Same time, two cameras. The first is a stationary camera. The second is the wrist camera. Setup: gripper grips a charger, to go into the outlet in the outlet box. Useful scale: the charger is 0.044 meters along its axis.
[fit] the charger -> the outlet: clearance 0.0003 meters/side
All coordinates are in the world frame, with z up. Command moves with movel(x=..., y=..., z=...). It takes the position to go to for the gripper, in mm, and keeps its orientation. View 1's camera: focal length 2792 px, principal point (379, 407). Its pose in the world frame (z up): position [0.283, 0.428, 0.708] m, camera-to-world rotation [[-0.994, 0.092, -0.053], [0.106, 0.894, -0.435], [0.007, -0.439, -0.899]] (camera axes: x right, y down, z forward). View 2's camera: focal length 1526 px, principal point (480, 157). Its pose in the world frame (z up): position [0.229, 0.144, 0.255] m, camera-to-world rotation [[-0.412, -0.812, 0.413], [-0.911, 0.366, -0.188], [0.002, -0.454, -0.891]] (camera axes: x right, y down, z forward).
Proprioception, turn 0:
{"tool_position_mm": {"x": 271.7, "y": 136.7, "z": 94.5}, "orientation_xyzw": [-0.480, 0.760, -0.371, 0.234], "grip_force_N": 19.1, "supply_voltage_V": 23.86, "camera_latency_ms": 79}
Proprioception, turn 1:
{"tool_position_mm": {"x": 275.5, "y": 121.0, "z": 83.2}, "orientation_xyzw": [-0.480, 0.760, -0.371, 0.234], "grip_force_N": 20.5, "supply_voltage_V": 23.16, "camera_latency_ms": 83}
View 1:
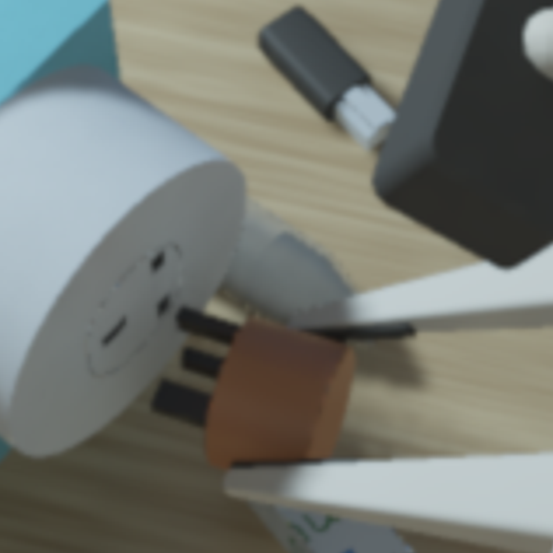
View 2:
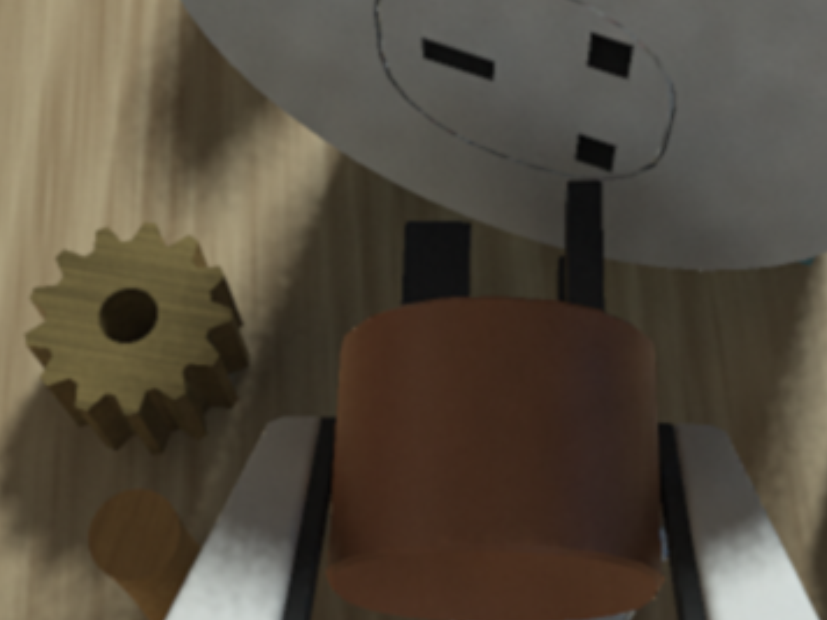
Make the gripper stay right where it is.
movel(x=275.5, y=121.0, z=83.2)
